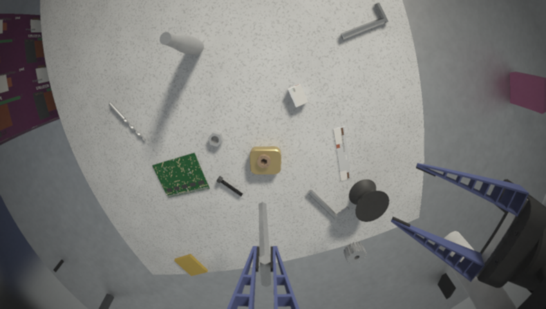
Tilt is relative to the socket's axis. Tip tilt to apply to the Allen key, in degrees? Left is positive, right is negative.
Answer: -2.9°

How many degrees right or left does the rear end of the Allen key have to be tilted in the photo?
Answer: 2.9° left.

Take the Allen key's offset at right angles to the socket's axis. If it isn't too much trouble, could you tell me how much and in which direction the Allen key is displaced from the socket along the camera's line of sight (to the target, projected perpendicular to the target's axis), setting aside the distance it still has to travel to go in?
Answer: 9 mm away from the camera

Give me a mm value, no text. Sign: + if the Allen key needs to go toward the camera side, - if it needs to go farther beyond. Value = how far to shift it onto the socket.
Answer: 9
